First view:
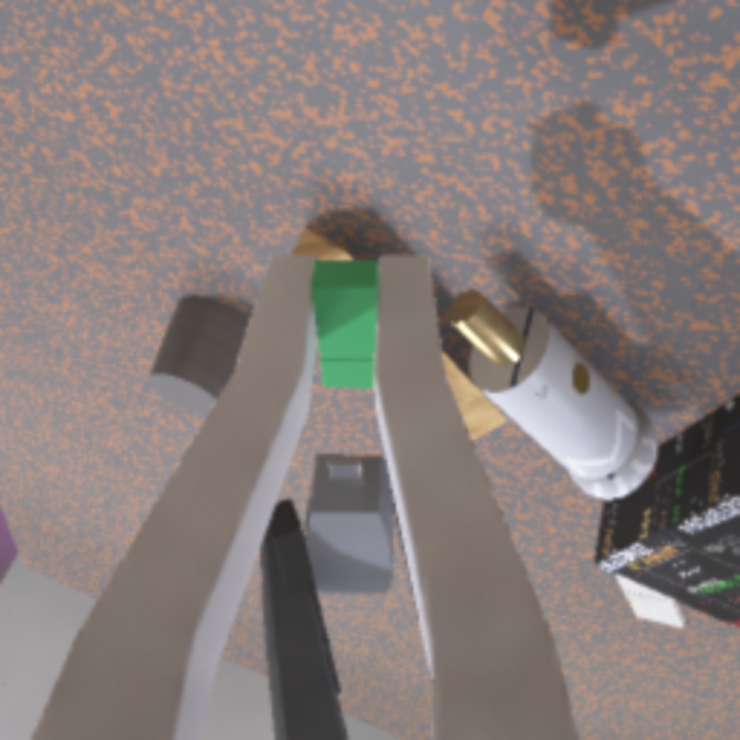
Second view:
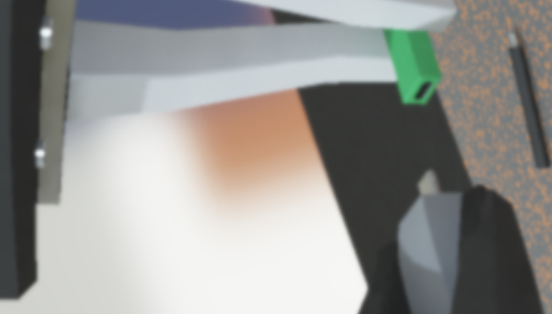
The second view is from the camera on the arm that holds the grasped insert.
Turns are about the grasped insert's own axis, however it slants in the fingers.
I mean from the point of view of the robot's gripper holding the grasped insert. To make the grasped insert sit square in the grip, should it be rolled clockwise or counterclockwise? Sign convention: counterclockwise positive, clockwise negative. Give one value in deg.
-23
